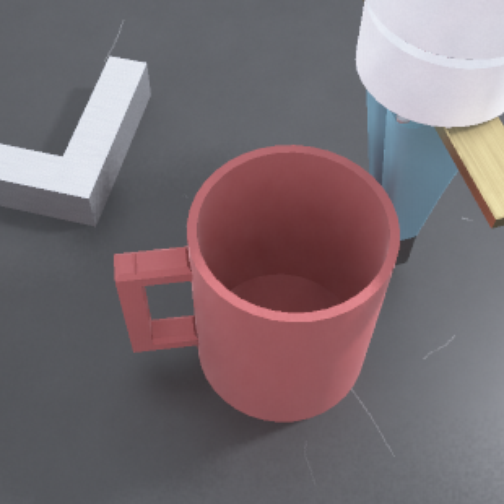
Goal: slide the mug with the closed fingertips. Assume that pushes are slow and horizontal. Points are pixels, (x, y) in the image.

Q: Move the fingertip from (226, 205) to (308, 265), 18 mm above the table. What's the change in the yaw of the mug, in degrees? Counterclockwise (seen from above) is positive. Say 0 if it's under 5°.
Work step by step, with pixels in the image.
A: In the image, it goes mostly right.
The center of mass is at (270, 301). Projected to the push's height, it's at (268, 326).
The push's line passes above the center of mass.
Pushing right, above the center of mass, turns it clockwise.
Answer: -29
